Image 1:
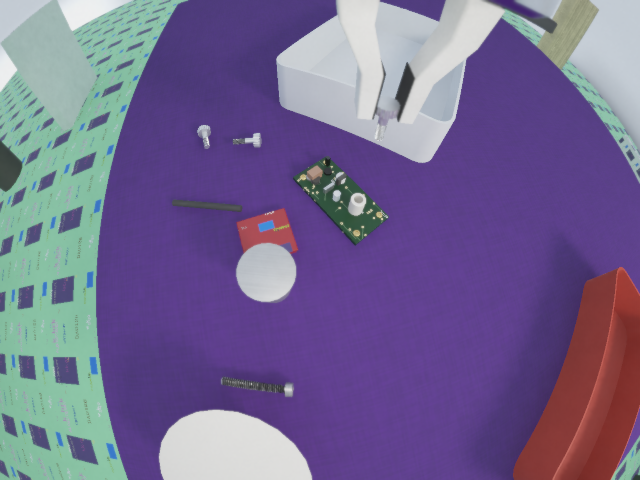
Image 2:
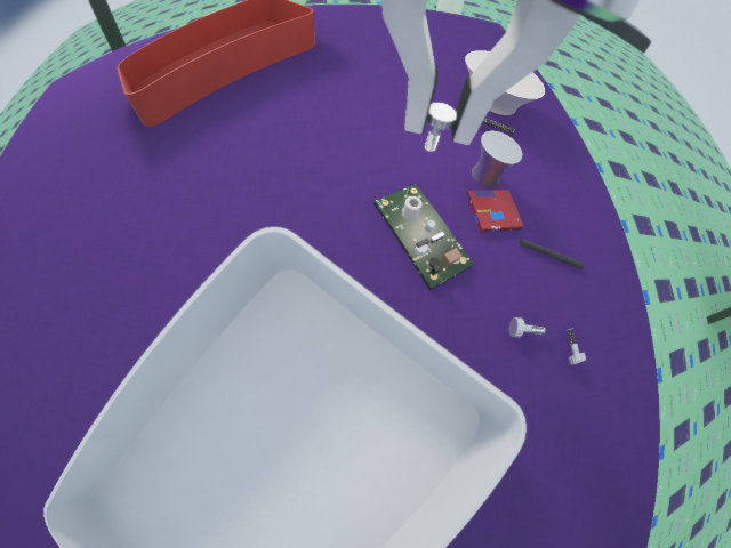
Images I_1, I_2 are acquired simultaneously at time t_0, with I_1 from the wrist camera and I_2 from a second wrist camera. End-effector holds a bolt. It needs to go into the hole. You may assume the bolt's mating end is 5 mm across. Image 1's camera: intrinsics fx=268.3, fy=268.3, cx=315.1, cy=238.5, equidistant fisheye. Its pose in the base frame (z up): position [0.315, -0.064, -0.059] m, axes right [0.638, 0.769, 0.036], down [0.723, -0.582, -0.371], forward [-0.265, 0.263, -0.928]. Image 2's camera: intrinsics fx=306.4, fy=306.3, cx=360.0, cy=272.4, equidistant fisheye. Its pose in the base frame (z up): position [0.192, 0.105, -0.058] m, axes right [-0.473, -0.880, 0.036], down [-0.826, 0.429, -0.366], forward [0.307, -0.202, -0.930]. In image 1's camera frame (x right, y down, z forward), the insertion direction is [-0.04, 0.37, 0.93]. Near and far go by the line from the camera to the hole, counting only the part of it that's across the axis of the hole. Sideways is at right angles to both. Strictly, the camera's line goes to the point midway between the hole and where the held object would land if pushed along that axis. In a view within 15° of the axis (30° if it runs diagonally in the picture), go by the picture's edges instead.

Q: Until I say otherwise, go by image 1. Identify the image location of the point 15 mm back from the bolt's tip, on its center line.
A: (384, 116)
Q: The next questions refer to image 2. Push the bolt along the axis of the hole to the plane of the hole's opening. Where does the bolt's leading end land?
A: (410, 210)
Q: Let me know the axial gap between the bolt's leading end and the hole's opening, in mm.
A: 53.7
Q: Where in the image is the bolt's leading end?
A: (429, 148)
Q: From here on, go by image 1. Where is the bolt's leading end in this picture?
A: (378, 137)
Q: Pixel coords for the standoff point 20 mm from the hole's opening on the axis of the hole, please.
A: (364, 182)
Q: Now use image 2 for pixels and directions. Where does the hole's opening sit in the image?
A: (414, 202)
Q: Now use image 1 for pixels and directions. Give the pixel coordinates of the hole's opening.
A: (358, 199)
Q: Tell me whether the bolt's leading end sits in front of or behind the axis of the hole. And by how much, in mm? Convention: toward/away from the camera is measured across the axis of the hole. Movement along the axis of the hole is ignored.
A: 6.4 mm behind
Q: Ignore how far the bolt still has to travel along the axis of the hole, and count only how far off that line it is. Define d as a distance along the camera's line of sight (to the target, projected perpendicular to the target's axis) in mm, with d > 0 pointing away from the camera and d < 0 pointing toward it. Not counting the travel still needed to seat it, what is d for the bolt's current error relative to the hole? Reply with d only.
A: 6.4
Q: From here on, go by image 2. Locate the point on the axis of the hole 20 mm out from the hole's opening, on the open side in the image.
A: (420, 182)
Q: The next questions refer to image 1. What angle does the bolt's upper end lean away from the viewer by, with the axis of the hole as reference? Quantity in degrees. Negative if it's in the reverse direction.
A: +1.0
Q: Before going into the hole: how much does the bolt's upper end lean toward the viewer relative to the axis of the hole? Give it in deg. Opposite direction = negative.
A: -1.0
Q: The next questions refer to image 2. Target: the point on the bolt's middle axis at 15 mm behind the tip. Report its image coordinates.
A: (437, 125)
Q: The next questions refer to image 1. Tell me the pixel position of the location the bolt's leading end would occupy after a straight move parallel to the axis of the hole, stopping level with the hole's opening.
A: (360, 191)
